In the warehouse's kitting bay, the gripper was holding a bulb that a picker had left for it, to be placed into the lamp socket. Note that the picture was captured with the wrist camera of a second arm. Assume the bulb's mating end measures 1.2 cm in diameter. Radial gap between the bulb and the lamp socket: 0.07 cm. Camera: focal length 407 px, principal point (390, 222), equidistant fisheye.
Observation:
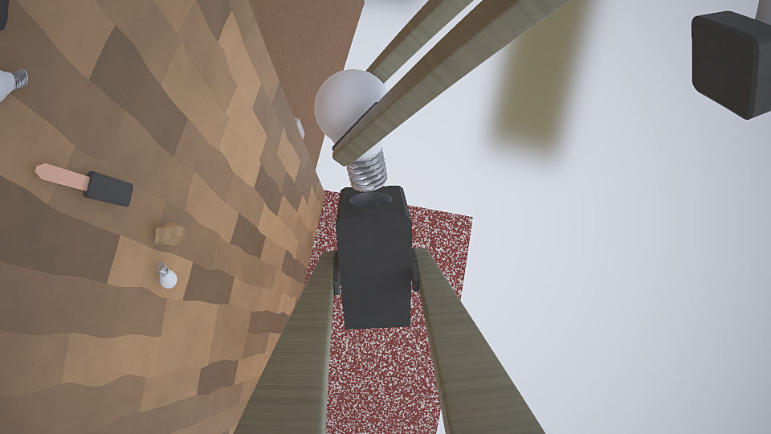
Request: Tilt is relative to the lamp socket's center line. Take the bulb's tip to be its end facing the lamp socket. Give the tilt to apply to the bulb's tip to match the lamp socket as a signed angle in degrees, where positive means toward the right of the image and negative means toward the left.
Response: -9°

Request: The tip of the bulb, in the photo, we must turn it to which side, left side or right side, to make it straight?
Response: left

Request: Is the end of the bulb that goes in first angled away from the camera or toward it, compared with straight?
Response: away

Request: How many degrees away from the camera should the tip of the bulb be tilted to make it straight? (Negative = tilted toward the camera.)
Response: -15°
